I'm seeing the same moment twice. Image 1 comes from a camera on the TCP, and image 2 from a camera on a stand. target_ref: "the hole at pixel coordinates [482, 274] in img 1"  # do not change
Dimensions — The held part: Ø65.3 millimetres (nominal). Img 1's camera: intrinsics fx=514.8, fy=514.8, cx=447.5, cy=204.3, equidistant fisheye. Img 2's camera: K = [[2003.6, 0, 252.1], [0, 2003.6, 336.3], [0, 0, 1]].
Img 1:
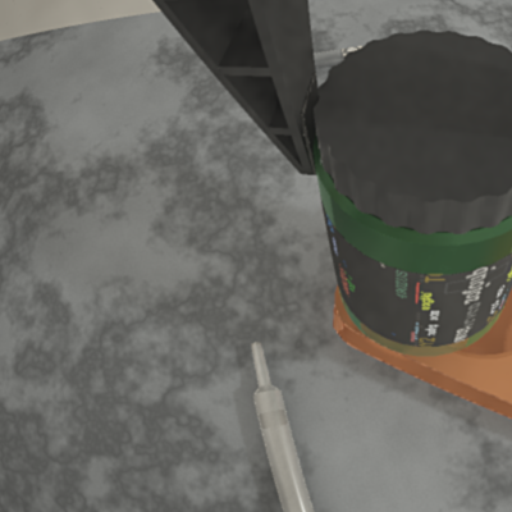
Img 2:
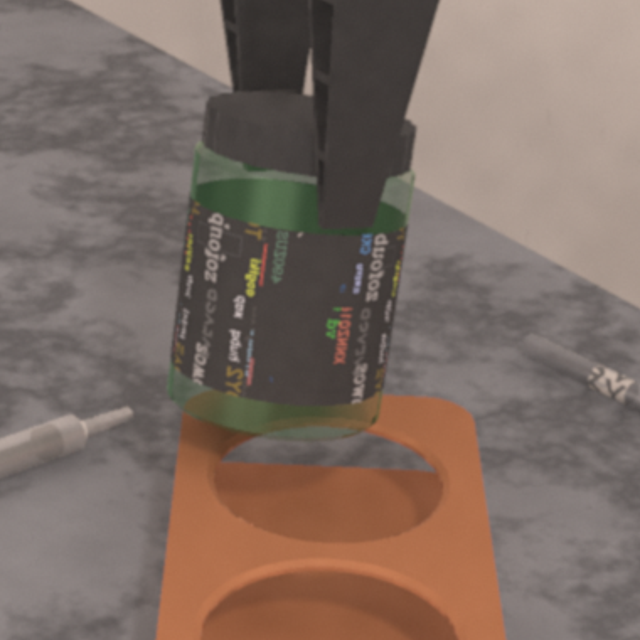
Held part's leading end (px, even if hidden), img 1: [423, 278]
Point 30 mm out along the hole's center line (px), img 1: [505, 247]
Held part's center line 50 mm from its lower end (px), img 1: [431, 200]
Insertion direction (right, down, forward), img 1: [-0.22, 0.46, 0.86]
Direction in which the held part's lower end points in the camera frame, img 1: [-0.09, 0.59, 0.80]
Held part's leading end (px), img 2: [272, 405]
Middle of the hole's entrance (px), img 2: [328, 476]
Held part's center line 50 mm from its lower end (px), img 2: [293, 247]
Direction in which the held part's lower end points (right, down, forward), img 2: [-0.12, 0.95, 0.29]
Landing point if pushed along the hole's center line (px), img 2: [271, 436]
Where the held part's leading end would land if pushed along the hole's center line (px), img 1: [418, 287]

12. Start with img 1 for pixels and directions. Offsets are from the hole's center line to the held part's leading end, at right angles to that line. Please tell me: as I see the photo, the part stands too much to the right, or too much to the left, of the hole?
Too much to the left

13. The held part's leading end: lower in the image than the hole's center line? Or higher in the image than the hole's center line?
Lower

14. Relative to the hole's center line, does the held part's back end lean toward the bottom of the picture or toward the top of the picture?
Up

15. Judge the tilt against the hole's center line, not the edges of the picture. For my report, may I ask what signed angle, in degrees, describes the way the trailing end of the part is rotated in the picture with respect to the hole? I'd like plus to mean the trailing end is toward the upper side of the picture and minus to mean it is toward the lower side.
+9°

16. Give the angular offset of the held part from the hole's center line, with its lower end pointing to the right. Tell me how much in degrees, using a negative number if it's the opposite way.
8

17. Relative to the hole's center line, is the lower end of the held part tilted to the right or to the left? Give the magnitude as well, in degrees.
Right, 8°
